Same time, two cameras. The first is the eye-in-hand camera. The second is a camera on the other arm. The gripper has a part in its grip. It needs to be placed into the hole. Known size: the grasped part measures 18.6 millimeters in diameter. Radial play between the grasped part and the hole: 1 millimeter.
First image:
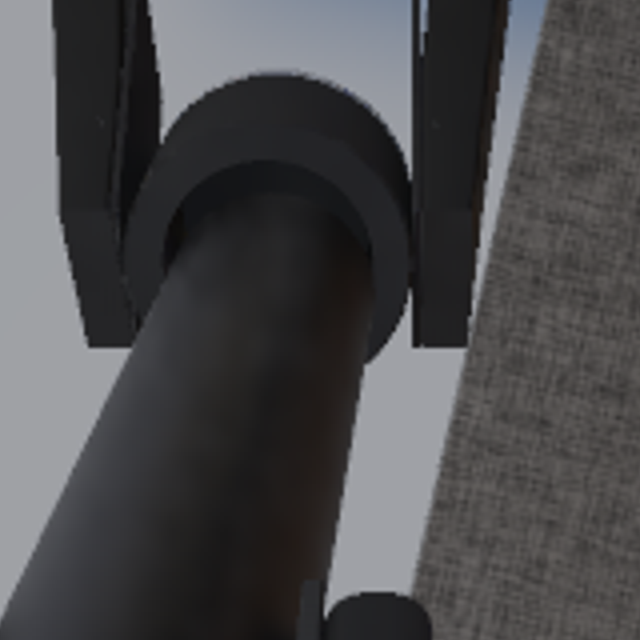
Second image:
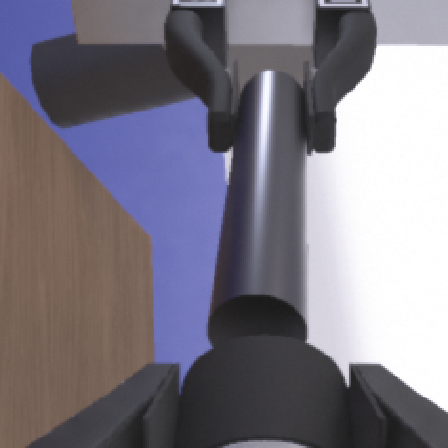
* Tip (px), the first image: (273, 293)
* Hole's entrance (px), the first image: (268, 264)
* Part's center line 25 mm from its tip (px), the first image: (243, 388)
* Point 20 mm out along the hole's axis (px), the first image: (254, 330)
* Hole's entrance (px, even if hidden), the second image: (264, 394)
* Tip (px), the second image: (257, 333)
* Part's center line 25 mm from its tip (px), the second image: (262, 252)
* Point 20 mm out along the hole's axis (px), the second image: (264, 317)
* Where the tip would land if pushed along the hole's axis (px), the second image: (256, 388)
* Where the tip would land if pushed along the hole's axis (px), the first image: (281, 250)
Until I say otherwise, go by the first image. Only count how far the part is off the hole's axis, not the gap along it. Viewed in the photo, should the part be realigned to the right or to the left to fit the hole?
Left
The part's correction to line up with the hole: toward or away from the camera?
Away
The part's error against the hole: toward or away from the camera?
Toward
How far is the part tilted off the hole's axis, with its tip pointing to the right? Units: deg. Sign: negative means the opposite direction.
2
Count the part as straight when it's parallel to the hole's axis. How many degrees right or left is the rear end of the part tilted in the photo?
2° left.
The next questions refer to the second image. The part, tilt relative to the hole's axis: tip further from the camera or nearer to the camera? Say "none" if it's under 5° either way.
none
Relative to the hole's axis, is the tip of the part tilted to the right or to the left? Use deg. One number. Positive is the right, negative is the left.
-2
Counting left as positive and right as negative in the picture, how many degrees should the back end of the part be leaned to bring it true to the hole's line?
2°
